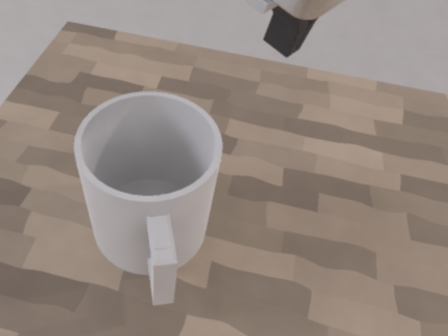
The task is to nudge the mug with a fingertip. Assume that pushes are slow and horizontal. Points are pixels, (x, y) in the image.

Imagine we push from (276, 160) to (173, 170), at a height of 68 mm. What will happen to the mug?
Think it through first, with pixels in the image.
In the image, it goes mostly left.
The center of mass is at (150, 200). Projected to the push's height, it's at (150, 171).
The push's line passes through the center of mass.
Pushing left, through the center of mass, slides it with almost no turn.
Answer: It slides along with almost no turn.
